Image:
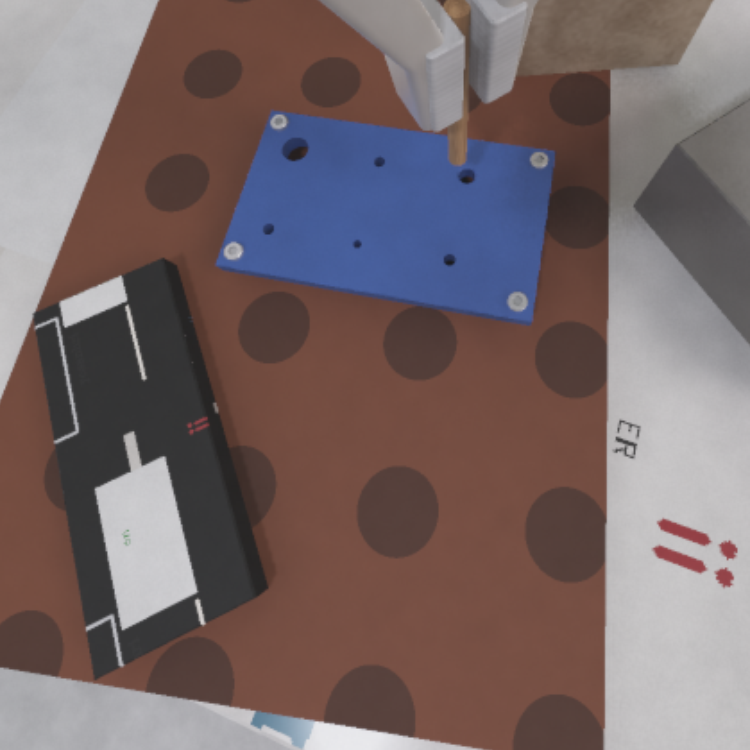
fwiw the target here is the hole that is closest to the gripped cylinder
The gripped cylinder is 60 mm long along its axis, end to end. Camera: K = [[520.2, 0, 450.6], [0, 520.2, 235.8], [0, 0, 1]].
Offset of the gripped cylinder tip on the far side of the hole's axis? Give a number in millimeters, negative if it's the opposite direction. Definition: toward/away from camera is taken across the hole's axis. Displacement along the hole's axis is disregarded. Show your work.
Tip at (457, 158), hole at (466, 175)
Gap along the axis ≈ 22.4 mm
Pushed straight in, it lands at (459, 189)
Its miss has a component of 13.9 px to the near side
Scale that way ≈ 2.55 px/mm
Offset = 13.9 / 2.55 = 5.5 mm
Final answer: -5.5
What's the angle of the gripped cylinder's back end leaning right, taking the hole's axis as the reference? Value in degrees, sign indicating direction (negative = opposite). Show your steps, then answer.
Tip at (457, 158)
50 mm back along its center line: (457, 42)
If it were straight, that would be at (450, 46)
The difference has a component of 7.0 px right
At about 4.53 px/mm, that's 7.0 / 4.53 = 1.5 mm
Its back end leans asin(1.5 / 50) = 2° that way, so its tip points left
Final answer: 2
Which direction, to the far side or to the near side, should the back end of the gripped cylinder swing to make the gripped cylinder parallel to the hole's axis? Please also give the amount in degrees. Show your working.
Tip at (457, 158)
50 mm back along its center line: (457, 42)
If it were straight, that would be at (450, 46)
The difference has a component of 3.1 px to the far side
At about 3.65 px/mm, that's 3.1 / 3.65 = 0.8 mm
Its back end leans asin(0.8 / 50) = 1° that way, so its tip points to the near side
Final answer: Near side, 1 degree
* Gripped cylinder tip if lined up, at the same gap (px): (465, 142)
